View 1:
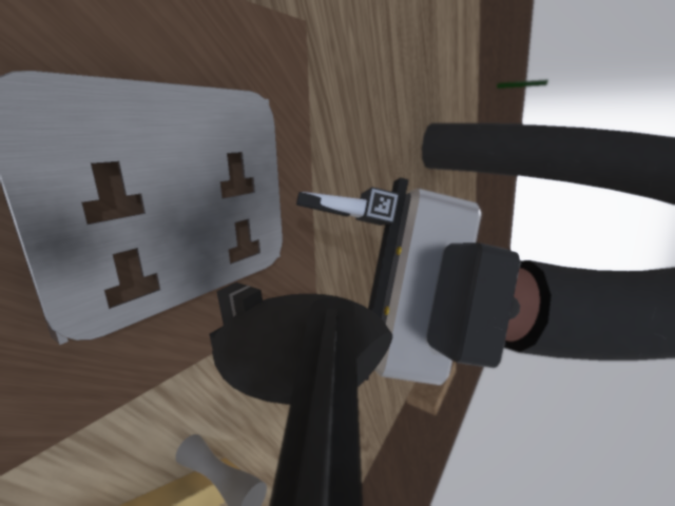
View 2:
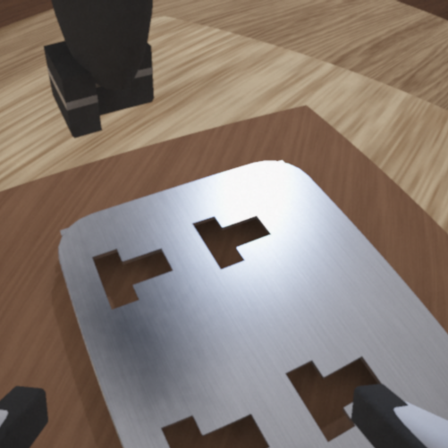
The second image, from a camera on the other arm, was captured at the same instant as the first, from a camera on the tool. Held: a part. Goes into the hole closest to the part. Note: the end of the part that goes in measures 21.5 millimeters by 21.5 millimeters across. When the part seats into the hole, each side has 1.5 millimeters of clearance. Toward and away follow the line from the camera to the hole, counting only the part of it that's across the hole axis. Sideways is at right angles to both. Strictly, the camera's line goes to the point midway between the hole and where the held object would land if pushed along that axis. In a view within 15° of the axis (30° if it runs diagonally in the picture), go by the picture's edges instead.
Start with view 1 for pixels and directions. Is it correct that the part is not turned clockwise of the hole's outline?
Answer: Yes
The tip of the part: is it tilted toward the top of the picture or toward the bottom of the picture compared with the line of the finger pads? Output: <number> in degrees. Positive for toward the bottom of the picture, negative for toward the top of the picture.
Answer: 3
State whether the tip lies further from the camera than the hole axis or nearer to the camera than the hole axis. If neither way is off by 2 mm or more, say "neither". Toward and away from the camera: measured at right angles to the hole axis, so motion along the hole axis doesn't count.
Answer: Further
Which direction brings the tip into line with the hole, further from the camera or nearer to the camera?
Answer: Nearer
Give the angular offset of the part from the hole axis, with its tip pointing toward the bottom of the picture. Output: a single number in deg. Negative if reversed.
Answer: 1
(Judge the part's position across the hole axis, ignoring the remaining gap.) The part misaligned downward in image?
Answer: No
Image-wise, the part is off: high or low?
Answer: High
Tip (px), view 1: (230, 311)
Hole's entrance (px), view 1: (130, 275)
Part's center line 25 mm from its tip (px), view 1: (278, 329)
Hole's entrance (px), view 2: (134, 270)
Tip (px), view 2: (105, 105)
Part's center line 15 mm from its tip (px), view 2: (98, 47)
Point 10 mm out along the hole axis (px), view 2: (130, 251)
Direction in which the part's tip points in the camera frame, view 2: [0.00, 0.70, 0.71]
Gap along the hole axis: 66.8 mm
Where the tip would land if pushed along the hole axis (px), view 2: (137, 277)
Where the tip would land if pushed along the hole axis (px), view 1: (138, 273)
